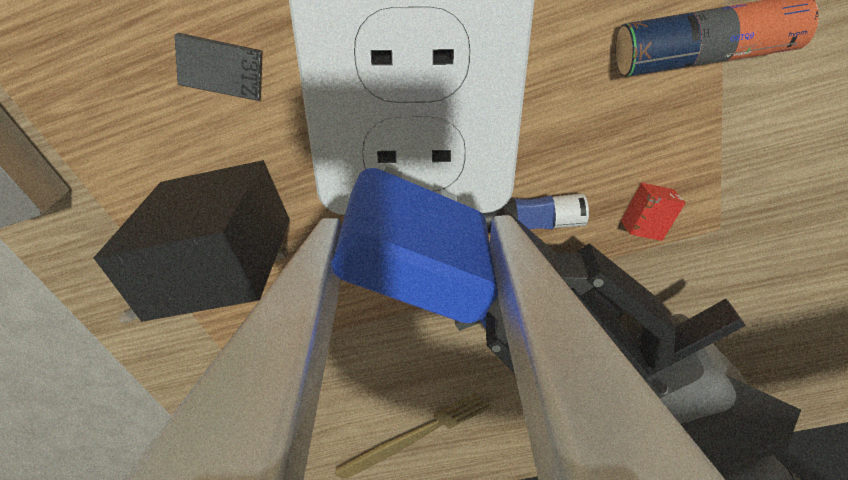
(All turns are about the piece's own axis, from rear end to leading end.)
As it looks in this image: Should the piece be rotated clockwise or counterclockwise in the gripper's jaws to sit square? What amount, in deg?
counterclockwise, 25.5°
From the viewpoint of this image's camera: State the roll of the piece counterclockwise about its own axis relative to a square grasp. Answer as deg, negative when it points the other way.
-25.5
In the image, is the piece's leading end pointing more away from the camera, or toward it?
away
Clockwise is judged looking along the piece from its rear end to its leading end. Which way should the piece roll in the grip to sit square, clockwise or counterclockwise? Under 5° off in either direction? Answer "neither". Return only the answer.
counterclockwise
